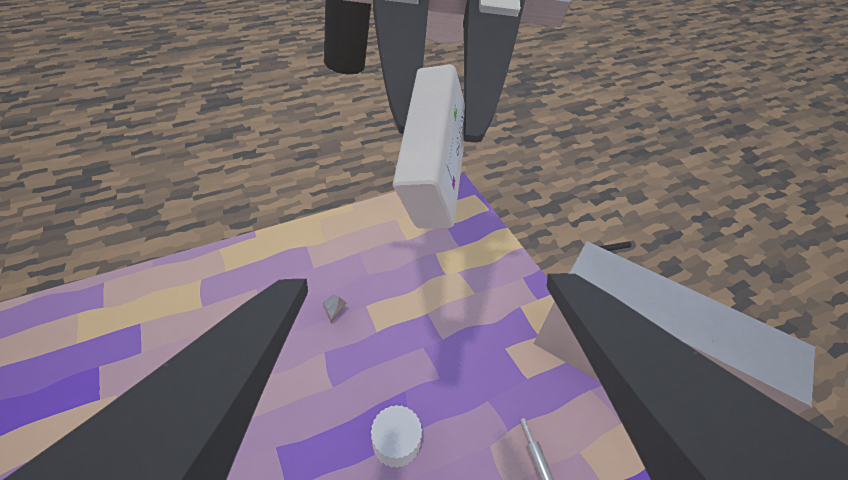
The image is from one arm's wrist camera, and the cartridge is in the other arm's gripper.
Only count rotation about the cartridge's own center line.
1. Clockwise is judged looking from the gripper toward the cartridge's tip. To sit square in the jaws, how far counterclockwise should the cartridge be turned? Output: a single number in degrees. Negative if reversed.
+20.8
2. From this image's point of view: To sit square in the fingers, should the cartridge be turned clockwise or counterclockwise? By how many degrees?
20.8° clockwise
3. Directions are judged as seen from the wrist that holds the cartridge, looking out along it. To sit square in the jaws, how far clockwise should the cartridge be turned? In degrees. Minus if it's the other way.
-20.8
